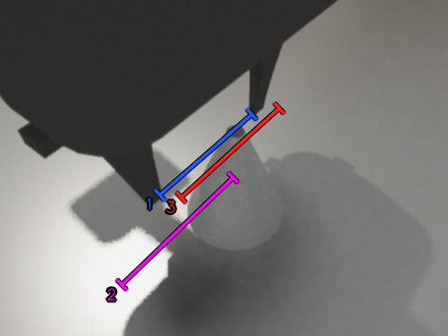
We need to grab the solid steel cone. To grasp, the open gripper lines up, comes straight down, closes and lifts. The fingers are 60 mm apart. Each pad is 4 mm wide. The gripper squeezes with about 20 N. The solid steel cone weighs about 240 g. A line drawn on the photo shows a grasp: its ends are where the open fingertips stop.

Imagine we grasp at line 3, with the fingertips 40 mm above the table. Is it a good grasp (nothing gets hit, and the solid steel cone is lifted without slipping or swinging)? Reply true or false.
true
